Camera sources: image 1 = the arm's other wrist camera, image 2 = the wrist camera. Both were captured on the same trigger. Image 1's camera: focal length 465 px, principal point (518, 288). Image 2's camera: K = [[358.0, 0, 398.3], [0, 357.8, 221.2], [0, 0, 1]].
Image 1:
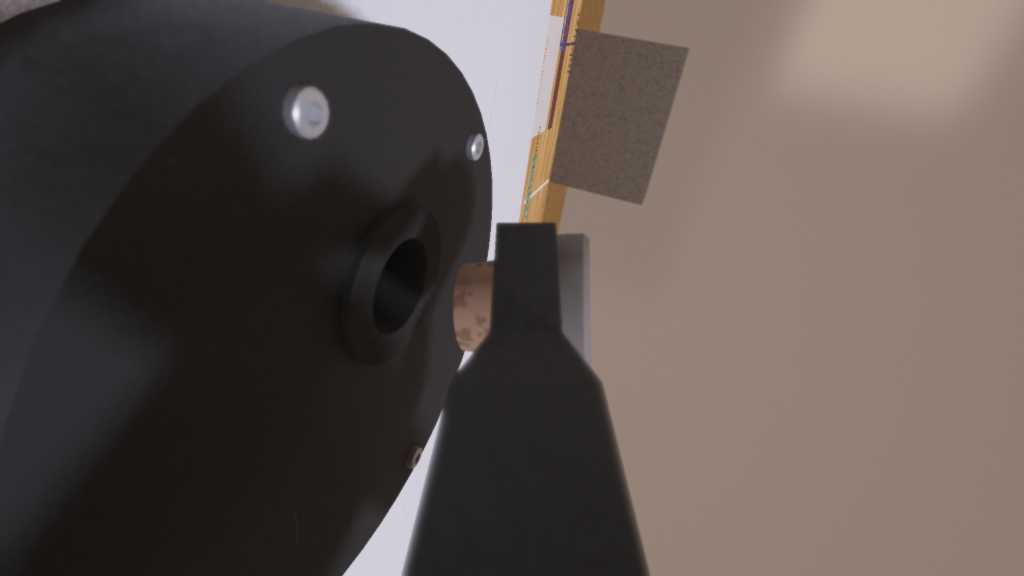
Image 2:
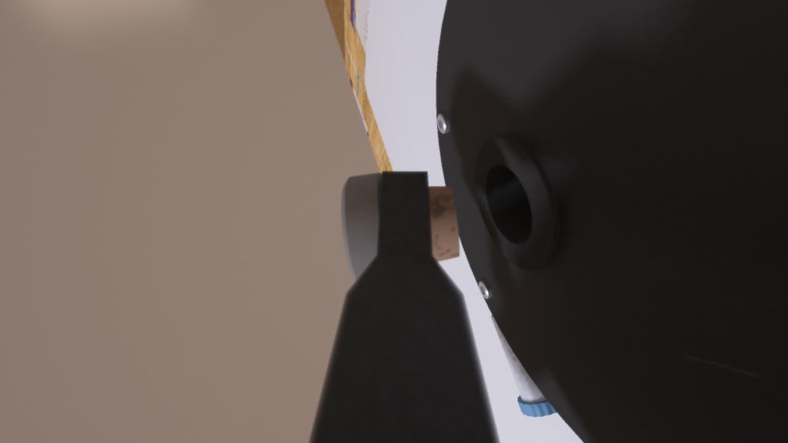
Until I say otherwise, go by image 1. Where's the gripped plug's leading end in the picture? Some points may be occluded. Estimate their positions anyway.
(465, 307)
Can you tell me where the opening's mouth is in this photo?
(402, 286)
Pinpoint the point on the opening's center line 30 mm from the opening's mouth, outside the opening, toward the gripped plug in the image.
(543, 332)
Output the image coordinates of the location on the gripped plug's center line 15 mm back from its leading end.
(542, 307)
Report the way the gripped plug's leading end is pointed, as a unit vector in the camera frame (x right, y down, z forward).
[-0.99, 0.01, 0.16]
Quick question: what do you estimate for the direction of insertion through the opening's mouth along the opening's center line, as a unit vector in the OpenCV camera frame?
[-0.93, -0.29, 0.22]
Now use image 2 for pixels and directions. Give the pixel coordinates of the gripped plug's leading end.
(454, 221)
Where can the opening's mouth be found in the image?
(506, 205)
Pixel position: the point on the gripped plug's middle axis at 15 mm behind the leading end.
(391, 229)
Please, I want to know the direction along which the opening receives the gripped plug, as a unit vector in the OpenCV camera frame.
[0.94, -0.28, 0.18]
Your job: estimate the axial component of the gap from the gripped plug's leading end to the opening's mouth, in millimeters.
14.1 mm
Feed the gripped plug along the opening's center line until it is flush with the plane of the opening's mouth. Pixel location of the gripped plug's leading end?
(506, 205)
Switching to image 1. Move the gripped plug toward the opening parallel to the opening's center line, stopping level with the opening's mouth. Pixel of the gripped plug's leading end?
(402, 286)
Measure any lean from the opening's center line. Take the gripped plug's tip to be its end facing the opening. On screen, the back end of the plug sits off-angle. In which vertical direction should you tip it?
Down
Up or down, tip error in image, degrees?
Down 17.7°
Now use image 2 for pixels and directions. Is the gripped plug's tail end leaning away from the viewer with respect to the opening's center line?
yes
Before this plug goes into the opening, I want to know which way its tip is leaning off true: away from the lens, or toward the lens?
Toward the lens
